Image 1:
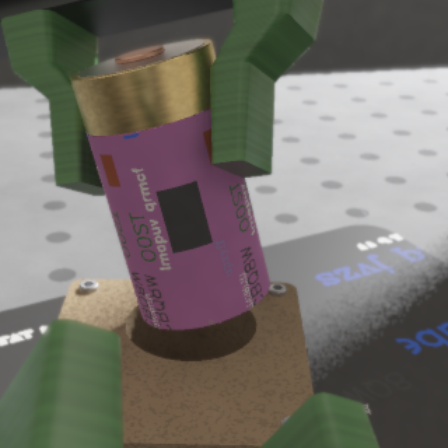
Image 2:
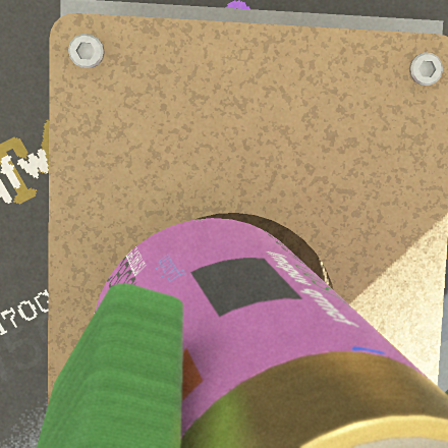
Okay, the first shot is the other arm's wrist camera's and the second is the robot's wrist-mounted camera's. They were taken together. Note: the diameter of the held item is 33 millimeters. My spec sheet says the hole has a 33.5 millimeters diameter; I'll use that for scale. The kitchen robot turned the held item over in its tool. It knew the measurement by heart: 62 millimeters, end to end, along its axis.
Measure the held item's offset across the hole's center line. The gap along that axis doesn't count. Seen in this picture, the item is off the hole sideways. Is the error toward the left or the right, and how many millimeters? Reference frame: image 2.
Toward the left, 3.8 mm
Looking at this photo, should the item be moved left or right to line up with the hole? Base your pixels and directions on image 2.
It should be moved right.
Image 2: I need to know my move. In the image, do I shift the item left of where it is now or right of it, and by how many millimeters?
Right of it, 3.8 mm
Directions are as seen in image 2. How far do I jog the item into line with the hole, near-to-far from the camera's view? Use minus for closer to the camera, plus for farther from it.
+0.8 mm
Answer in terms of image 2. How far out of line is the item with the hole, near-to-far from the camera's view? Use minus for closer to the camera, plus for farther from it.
-0.8 mm
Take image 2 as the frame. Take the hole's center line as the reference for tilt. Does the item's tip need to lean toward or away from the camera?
It needs to lean away from the camera.
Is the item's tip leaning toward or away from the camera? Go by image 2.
It's leaning toward the camera.
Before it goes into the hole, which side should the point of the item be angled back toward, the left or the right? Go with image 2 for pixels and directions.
It should be angled back toward the right.
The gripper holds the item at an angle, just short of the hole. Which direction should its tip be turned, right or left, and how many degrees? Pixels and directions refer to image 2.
Right, 15 degrees
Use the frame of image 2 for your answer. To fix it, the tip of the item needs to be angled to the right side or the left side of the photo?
It needs to be angled to the right side.
